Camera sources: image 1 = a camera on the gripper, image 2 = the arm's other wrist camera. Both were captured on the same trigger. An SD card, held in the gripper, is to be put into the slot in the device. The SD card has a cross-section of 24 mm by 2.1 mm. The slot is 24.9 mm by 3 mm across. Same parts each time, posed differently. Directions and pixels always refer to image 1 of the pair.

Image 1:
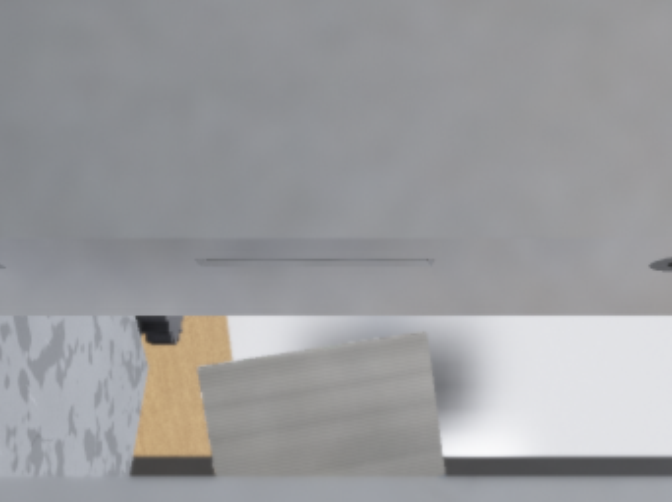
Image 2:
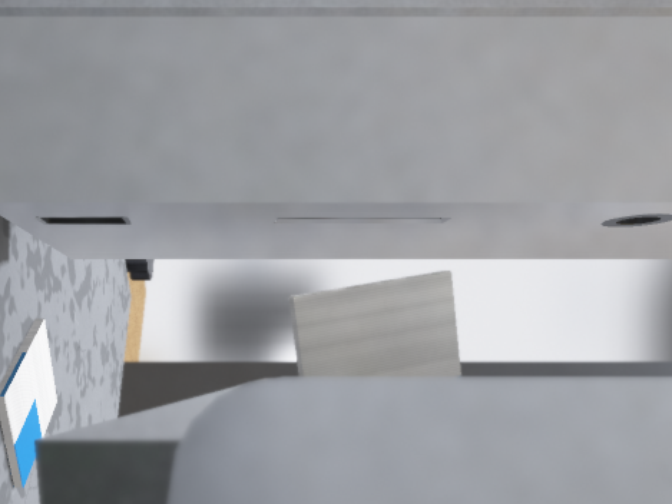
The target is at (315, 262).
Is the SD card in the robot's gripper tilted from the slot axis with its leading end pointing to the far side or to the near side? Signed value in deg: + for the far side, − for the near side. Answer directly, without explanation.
-10
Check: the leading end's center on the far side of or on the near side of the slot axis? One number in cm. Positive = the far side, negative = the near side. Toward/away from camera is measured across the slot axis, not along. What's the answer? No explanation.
-0.6
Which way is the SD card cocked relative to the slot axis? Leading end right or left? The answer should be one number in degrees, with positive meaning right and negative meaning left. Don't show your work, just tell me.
-9
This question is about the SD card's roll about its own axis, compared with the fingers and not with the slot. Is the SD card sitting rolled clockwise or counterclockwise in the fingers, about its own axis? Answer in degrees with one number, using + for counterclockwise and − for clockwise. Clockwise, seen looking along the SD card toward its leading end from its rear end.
-12
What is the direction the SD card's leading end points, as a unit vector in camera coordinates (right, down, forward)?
[-0.14, -0.98, -0.14]

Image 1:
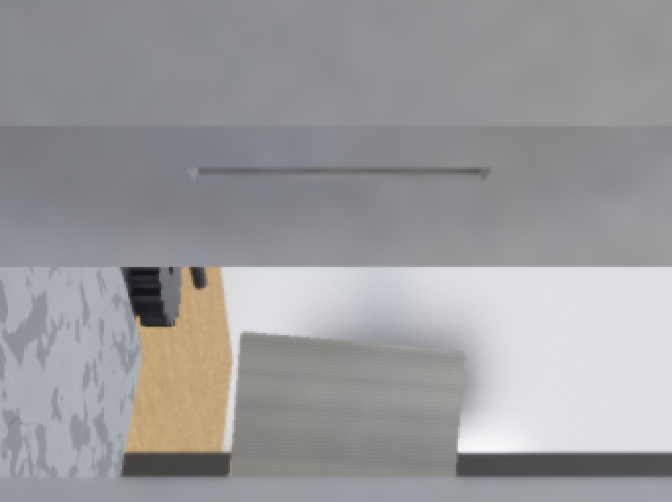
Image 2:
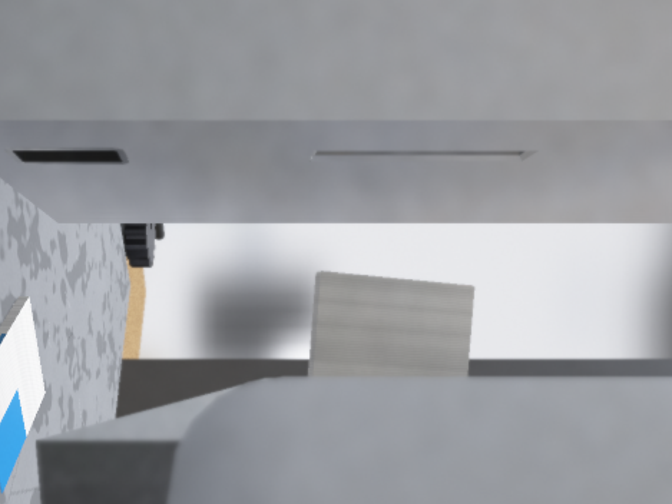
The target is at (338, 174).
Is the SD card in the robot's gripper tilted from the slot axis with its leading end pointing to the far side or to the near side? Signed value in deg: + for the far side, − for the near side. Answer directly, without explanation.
-3
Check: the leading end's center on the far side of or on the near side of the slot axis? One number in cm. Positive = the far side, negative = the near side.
1.7
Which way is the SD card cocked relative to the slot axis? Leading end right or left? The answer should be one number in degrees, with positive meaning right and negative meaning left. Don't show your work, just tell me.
4
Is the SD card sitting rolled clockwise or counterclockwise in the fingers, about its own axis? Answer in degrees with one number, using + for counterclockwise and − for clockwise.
-12
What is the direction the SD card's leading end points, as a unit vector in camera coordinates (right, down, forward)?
[0.08, -1.00, -0.01]

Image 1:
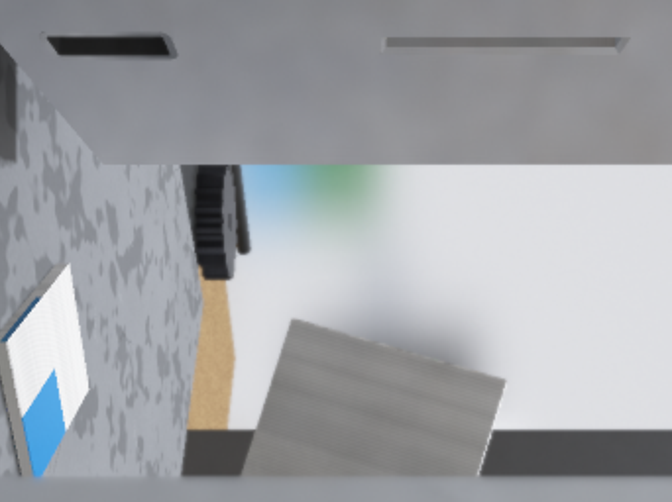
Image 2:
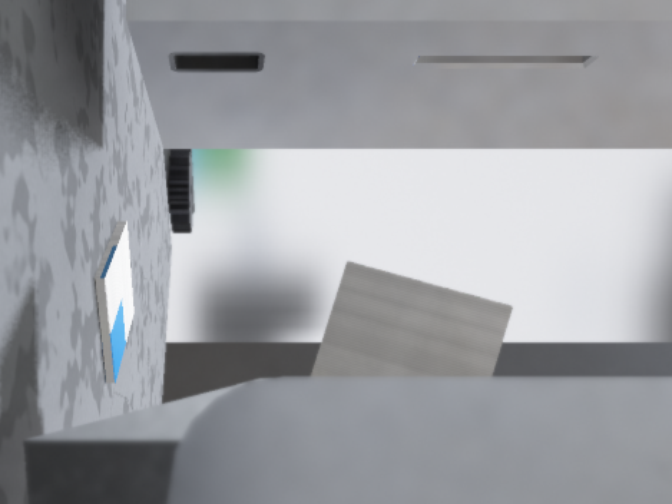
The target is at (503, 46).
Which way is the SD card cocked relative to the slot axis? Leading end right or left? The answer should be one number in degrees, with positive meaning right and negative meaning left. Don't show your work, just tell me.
18
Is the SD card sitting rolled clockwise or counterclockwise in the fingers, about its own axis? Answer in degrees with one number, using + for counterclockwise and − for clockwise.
12
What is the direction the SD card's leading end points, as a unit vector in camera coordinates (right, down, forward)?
[0.30, -0.95, 0.03]

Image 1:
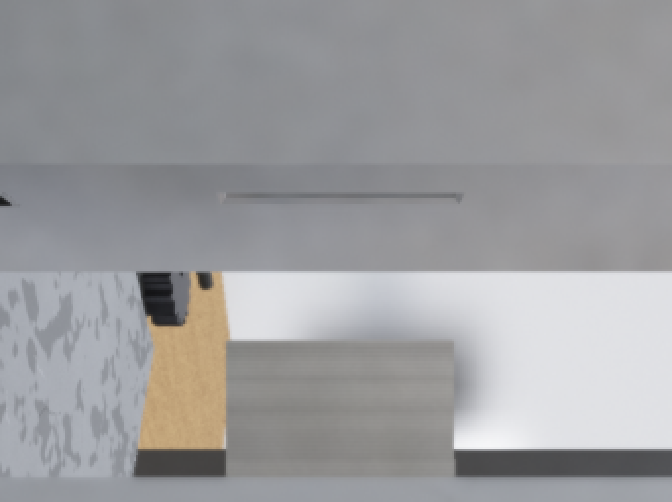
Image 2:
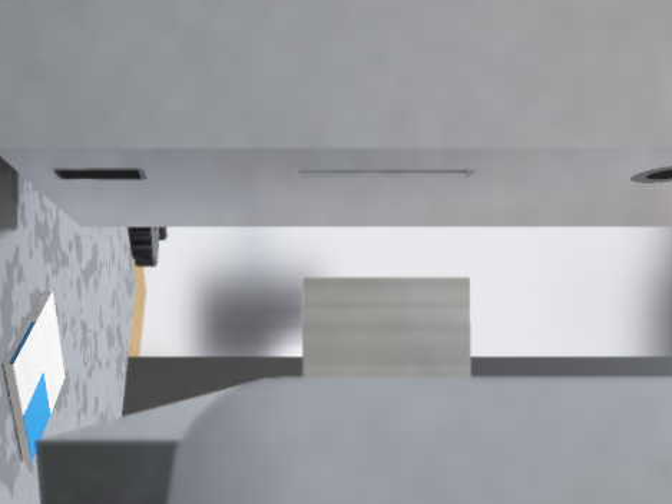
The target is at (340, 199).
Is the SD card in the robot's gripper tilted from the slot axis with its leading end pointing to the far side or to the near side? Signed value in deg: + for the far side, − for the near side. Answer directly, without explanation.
0
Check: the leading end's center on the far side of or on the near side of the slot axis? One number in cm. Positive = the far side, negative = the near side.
0.0
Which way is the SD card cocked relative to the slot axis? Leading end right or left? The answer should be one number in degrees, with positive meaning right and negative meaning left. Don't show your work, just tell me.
0
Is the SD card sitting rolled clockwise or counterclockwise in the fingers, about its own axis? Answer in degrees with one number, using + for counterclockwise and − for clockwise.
0
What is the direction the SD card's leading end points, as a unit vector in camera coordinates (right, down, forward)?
[0.00, -1.00, 0.03]

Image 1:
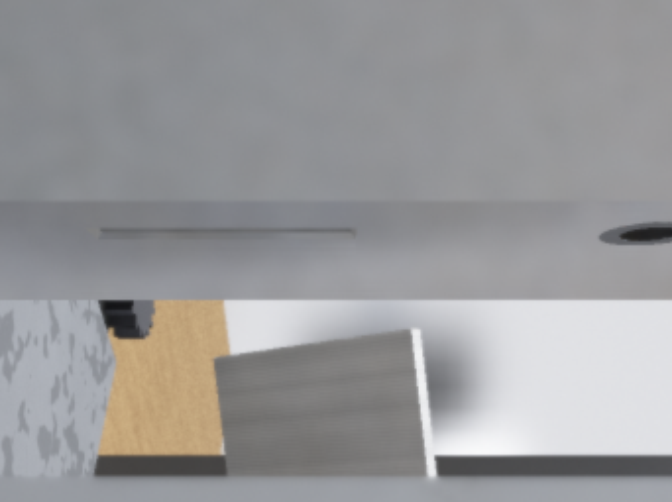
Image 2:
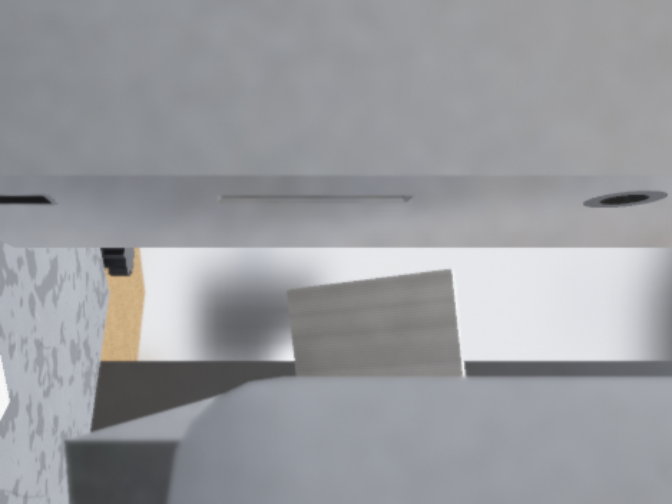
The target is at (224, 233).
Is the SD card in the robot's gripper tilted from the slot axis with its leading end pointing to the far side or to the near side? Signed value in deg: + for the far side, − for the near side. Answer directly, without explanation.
-3
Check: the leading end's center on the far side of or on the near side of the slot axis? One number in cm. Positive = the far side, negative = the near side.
0.5
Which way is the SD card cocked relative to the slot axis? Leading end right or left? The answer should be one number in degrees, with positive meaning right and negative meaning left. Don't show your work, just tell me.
-7
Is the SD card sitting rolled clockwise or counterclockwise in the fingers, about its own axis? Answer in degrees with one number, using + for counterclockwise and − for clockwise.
28
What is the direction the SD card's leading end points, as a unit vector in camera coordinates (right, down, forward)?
[-0.12, -0.99, -0.03]

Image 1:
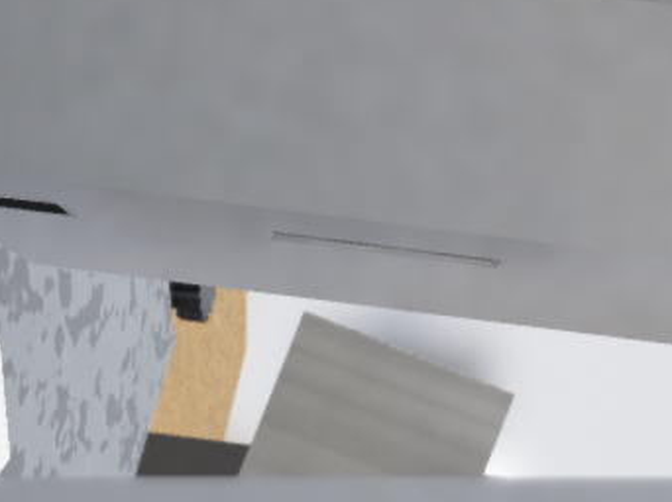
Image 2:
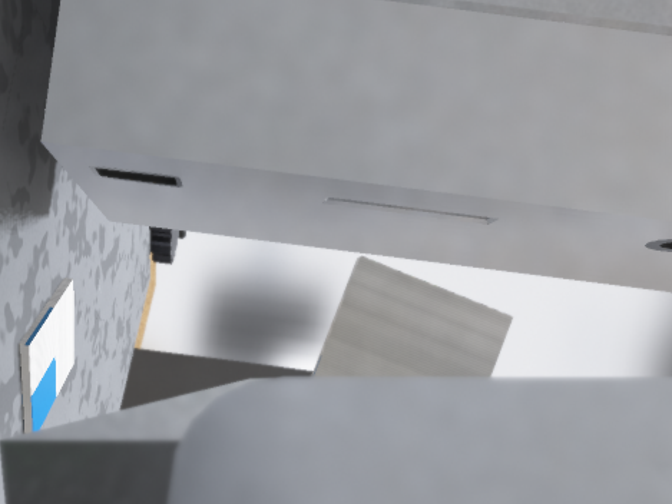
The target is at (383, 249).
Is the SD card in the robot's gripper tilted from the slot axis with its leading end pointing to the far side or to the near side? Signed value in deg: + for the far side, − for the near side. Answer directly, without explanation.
1
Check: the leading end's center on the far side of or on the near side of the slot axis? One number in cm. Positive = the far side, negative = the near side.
-0.4
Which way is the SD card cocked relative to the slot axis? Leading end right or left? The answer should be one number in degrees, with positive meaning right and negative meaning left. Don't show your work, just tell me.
14
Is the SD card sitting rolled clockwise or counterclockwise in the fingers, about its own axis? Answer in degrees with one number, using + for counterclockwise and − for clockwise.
-2
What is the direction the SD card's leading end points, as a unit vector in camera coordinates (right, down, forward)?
[0.37, -0.93, 0.04]
